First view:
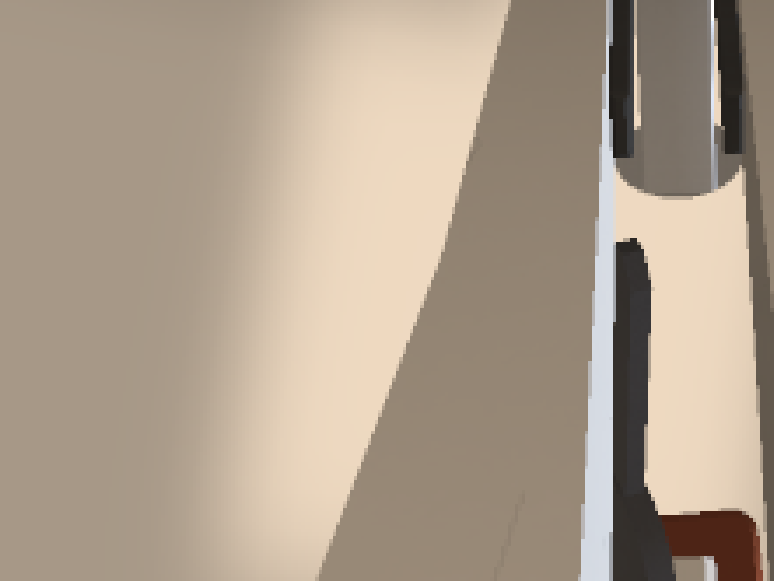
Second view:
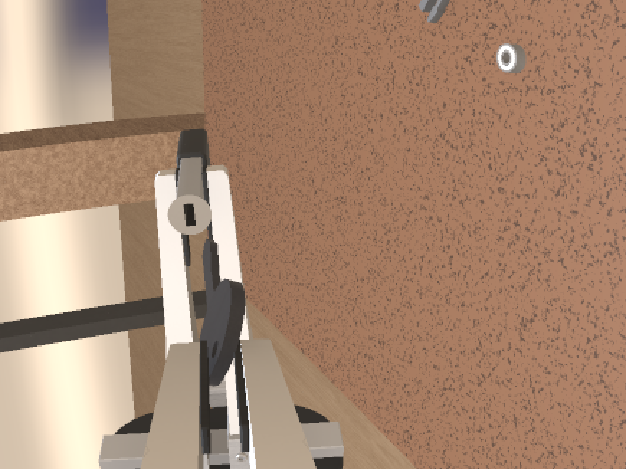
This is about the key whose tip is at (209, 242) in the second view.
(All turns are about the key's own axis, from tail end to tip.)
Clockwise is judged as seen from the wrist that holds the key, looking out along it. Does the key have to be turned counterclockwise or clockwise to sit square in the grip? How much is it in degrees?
Counterclockwise, 22°
